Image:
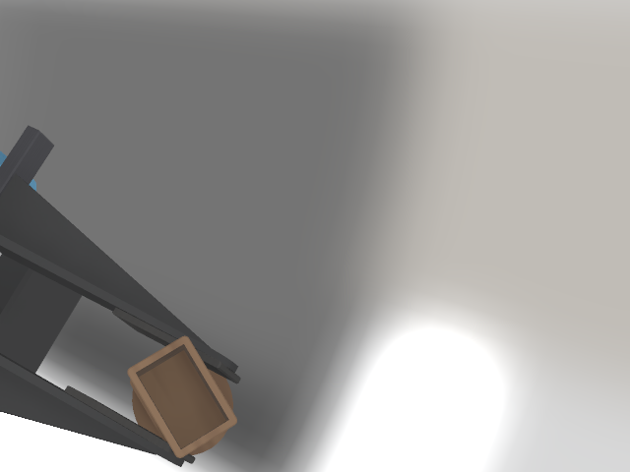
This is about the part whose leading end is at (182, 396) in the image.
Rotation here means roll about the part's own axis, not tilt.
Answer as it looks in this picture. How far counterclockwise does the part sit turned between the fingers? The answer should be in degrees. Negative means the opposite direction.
-29
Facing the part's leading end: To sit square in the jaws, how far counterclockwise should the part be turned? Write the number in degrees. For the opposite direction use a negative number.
29
